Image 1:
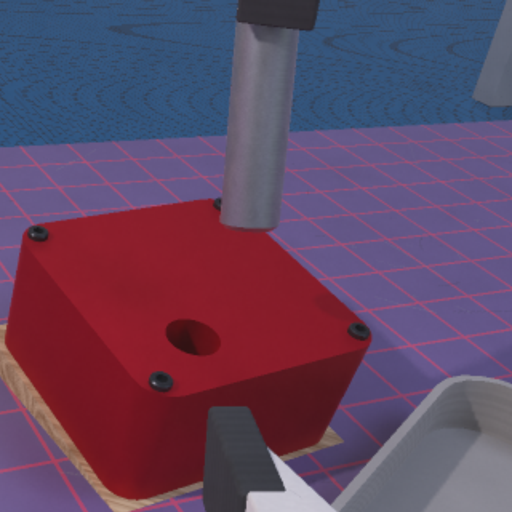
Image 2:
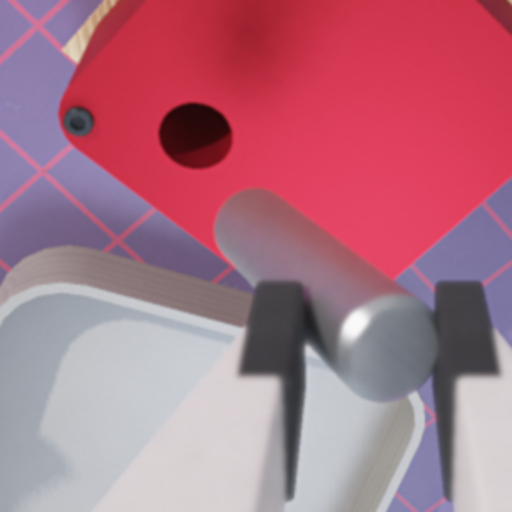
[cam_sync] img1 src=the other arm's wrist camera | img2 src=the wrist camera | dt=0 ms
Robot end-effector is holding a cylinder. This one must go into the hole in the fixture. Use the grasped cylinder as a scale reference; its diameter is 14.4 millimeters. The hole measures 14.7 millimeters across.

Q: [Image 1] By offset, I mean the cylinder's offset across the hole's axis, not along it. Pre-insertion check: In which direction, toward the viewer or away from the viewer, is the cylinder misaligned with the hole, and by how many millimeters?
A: Away from the viewer, 12.1 mm
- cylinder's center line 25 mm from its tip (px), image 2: (295, 264)

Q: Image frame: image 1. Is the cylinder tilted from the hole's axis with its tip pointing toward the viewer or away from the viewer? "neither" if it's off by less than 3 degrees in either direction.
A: toward

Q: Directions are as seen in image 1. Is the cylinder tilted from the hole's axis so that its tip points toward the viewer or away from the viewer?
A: toward
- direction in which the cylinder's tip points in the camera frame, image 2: [-0.37, -0.27, 0.89]
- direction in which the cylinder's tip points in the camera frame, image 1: [-0.02, 0.94, 0.33]
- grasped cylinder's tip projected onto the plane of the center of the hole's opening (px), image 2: (257, 155)
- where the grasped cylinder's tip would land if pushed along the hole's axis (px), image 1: (216, 316)
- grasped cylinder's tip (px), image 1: (249, 228)
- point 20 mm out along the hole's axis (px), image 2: (186, 184)
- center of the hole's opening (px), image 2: (195, 136)
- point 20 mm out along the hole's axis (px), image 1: (214, 274)
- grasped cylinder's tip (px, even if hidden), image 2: (252, 225)
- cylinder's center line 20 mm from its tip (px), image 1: (256, 144)
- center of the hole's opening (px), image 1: (193, 337)

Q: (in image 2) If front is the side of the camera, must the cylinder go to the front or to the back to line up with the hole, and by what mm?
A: To the front, 2.0 mm.

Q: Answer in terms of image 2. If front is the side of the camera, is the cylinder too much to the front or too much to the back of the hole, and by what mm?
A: Too much to the back, 2.0 mm.

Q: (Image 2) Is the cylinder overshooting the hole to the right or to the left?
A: right

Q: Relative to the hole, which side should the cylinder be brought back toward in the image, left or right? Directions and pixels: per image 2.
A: Left
